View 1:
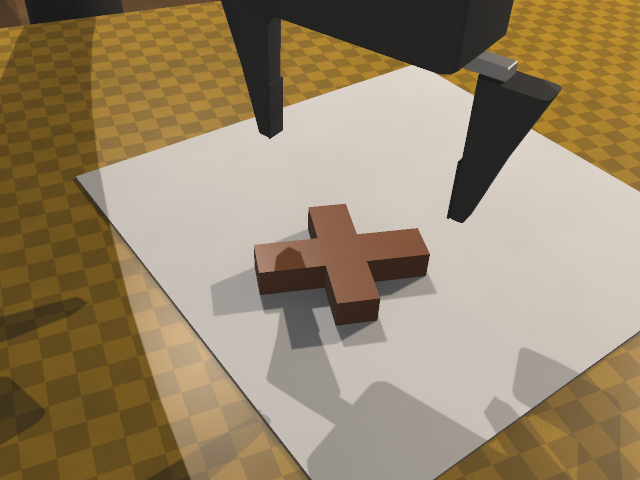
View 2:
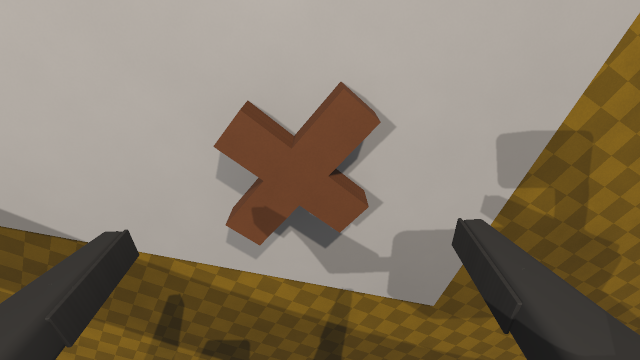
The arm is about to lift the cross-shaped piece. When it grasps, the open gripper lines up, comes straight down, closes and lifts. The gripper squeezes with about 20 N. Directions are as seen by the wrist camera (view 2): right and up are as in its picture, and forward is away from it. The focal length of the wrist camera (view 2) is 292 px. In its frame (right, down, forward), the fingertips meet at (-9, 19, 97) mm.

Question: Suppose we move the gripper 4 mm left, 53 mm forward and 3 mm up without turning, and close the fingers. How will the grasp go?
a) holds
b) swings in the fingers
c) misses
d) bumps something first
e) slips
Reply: c

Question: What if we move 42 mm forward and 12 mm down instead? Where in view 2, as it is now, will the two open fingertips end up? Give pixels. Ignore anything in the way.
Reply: (190, 248) and (413, 241)

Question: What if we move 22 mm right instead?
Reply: (200, 243) and (520, 232)
